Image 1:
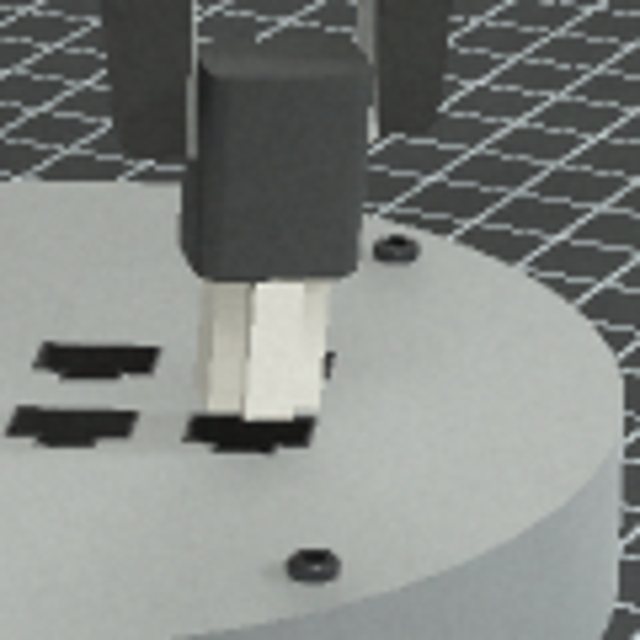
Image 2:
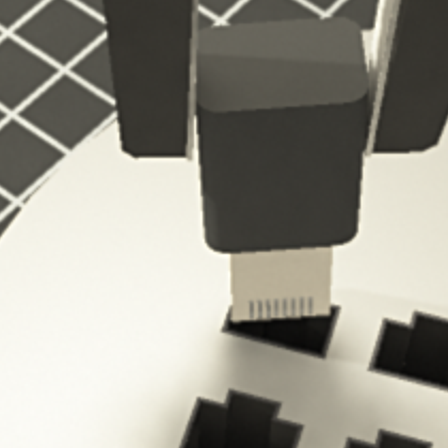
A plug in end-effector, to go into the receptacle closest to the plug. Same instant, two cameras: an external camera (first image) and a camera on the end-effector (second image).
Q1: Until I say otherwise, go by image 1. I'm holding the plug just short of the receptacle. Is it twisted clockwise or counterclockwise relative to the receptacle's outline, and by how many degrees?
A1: Counterclockwise, 20 degrees.

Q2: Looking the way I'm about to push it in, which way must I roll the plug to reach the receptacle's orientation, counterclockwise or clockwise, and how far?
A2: Clockwise, 20°.

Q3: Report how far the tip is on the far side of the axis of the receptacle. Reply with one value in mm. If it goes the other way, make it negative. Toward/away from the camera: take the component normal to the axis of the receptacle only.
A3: -0.6
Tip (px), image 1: (256, 399)
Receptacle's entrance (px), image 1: (250, 429)
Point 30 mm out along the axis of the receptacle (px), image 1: (249, 151)
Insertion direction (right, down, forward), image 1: [0.05, 0.88, 0.47]
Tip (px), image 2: (278, 296)
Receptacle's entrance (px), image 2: (281, 319)
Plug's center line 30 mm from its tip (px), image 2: (279, 112)
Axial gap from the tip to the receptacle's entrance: 3.6 mm
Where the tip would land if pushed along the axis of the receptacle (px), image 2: (276, 314)
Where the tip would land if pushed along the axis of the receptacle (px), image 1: (256, 432)

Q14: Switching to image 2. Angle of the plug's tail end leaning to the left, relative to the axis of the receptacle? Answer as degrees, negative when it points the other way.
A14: +4

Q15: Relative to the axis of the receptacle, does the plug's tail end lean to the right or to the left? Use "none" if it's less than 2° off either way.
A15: Left
